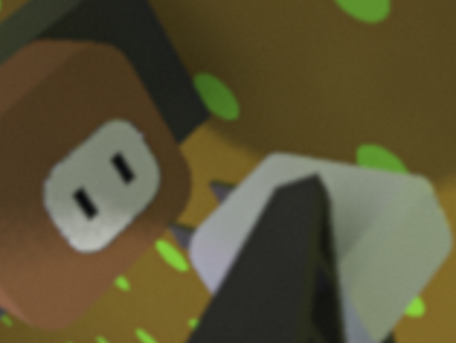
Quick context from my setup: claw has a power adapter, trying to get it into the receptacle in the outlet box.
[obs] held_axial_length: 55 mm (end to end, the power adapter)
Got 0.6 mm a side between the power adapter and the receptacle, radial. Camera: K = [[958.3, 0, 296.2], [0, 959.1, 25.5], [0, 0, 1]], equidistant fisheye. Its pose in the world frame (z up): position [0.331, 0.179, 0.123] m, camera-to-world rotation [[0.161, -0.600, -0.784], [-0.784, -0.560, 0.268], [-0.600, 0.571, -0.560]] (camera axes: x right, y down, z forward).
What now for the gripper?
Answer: It's lined up and straight, so slide it straight in.
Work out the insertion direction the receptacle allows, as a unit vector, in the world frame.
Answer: [-0.66, 0.75, 0.00]
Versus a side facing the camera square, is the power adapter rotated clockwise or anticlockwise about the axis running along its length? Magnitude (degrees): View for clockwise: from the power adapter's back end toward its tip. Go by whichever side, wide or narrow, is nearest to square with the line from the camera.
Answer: Clockwise, 36 degrees
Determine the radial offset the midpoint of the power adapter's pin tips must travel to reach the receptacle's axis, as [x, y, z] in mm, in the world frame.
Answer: [0.0, 0.0, -0.3]
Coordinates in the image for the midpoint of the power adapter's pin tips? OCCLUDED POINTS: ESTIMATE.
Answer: (195, 212)
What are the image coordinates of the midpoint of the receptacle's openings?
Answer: (104, 186)
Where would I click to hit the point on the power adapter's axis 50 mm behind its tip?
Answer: (382, 261)
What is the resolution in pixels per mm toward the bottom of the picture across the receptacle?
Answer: 4.3
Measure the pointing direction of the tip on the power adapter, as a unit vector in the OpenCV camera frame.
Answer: [-0.69, -0.02, 0.72]
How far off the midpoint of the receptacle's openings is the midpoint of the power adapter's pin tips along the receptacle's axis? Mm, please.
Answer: 34.7 mm
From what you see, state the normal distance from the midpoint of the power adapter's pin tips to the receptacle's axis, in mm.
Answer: 0.3 mm
